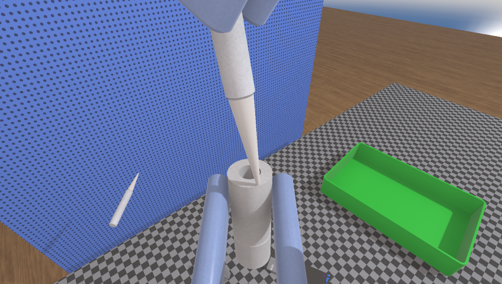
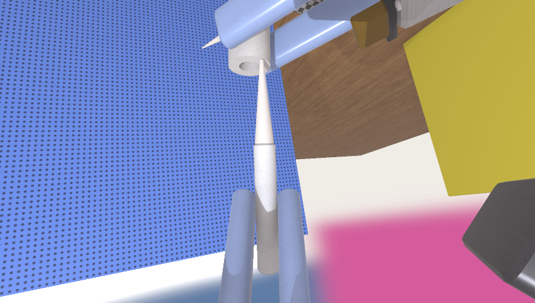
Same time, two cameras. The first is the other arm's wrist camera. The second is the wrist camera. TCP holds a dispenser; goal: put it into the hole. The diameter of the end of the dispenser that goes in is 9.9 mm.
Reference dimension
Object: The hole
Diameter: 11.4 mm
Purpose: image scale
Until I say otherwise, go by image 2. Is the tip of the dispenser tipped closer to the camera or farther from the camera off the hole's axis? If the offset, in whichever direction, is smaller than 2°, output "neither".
Closer
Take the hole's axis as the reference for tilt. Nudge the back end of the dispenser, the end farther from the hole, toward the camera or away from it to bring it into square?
Toward the camera
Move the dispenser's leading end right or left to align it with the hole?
Left
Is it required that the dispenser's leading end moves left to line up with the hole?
Yes
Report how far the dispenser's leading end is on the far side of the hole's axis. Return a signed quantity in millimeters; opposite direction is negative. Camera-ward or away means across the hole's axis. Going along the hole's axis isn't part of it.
-8.7
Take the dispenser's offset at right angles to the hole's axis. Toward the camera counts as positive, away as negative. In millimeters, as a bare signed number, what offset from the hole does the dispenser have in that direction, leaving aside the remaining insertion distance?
8.7
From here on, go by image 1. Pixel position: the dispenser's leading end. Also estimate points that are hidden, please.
[258, 183]
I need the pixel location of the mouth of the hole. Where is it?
[249, 171]
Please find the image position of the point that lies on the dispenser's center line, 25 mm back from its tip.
[248, 136]
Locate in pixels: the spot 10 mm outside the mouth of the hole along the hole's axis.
[249, 155]
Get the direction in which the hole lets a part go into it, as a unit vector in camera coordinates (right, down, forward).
[0.03, 0.85, 0.52]
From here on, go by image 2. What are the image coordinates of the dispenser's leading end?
[261, 60]
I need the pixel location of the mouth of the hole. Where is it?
[249, 66]
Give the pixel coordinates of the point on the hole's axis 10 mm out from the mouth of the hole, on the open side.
[249, 84]
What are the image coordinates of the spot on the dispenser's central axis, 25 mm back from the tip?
[263, 109]
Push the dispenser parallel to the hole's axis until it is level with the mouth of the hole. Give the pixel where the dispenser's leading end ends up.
[261, 58]
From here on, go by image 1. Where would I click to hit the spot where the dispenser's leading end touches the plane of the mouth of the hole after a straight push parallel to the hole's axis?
[258, 185]
